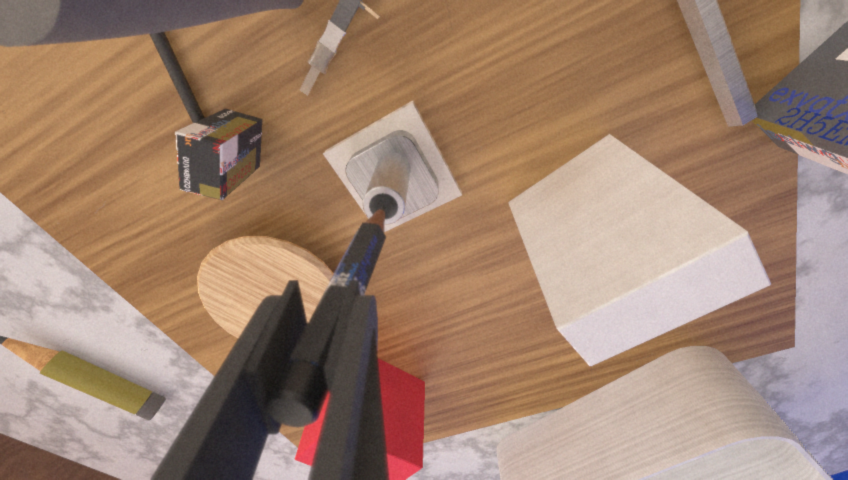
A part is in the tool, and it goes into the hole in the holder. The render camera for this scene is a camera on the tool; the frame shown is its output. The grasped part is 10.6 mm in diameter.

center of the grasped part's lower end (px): (383, 207)
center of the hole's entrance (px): (383, 206)
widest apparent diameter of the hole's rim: 29 px
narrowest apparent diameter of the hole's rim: 26 px
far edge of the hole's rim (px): (380, 219)
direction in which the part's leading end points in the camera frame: [0.11, -0.52, 0.85]

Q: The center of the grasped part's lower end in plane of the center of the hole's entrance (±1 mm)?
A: yes
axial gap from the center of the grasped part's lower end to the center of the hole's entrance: 0 mm
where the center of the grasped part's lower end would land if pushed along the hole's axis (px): (383, 206)

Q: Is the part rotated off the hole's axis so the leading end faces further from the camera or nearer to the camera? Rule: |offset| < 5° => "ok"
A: ok

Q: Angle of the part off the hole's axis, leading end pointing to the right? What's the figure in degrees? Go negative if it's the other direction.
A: 5
